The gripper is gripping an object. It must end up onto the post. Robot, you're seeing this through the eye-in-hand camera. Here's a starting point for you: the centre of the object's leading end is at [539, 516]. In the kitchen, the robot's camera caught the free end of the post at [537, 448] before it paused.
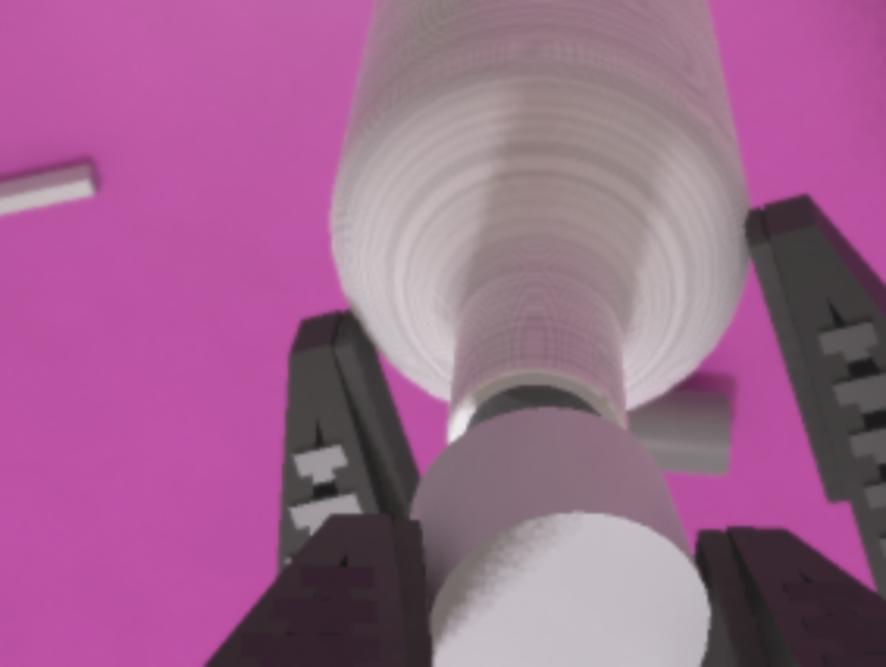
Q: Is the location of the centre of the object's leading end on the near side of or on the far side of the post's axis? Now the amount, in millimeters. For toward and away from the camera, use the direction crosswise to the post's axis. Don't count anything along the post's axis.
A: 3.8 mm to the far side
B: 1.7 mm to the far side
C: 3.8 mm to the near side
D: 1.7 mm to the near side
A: D
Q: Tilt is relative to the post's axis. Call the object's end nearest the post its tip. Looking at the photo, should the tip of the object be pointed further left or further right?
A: It should be pointed further right.
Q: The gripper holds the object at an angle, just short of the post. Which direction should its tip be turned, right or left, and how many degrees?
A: Right, 9 degrees
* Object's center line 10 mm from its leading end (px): [564, 613]
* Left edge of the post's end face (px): [446, 444]
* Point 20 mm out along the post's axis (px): [536, 627]
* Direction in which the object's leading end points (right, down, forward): [-0.03, -0.33, 0.94]
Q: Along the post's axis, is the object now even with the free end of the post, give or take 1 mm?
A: No
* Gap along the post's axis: 10.6 mm
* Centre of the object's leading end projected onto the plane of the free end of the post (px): [539, 429]
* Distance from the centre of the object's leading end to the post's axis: 1.7 mm
